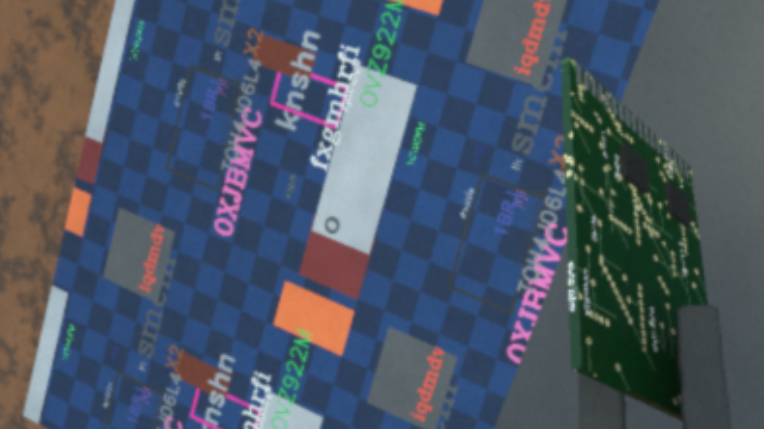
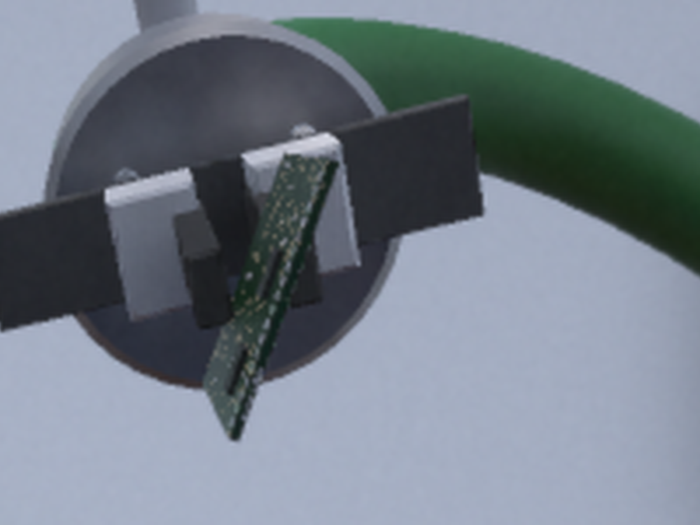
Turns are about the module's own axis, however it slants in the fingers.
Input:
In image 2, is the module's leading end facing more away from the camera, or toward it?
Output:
Toward
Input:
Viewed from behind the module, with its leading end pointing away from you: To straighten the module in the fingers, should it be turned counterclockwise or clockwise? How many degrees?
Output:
30.6 degrees clockwise
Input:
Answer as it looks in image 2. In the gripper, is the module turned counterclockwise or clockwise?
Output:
Clockwise
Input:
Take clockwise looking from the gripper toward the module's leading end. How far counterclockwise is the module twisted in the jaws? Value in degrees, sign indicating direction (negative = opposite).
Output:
30.6
